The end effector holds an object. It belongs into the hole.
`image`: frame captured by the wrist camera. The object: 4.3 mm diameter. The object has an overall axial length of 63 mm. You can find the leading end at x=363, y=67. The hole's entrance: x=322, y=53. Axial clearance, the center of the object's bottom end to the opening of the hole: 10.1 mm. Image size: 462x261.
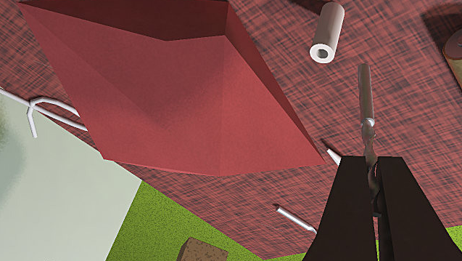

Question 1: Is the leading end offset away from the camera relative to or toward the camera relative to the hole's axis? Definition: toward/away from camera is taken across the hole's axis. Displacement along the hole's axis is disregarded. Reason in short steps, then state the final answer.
Leading end at x=363, y=67, hole at x=322, y=53
Gap along the axis ≈ 10.1 mm
Pushed straight in, it lands at x=367, y=47
Its miss has a component of 15.8 px toward the camera
Scale that way ≈ 2.14 px/mm
Offset = 15.8 / 2.14 = 7.4 mm
Final answer: Toward
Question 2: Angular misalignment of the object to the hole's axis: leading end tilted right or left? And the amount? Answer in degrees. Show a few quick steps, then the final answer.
Leading end at x=363, y=67
50 mm back along its center line: x=371, y=177
If it were straight, that would be at x=340, y=188
The difference has a component of 26.6 px right
At about 3.55 px/mm, that's 26.6 / 3.55 = 7.5 mm
Its rear end leans asin(7.5 / 50) = 9° that way, so its leading end points left
Final answer: Left, 9°
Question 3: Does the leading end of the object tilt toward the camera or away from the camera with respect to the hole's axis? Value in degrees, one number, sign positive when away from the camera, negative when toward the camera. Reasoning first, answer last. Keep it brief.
Leading end at x=363, y=67
50 mm back along its center line: x=371, y=177
If it were straight, that would be at x=340, y=188
The difference has a component of 15.1 px toward the camera
At about 1.99 px/mm, that's 15.1 / 1.99 = 7.6 mm
Its rear end leans asin(7.6 / 50) = 9° that way, so its leading end points away from the camera
Final answer: 9
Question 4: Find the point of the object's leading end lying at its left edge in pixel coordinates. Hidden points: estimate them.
x=358, y=67
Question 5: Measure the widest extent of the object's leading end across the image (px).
10 px
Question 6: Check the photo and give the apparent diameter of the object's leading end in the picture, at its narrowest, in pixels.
8 px
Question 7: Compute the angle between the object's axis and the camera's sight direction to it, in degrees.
36°
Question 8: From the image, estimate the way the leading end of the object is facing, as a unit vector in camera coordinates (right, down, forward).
[0.03, -0.75, 0.66]
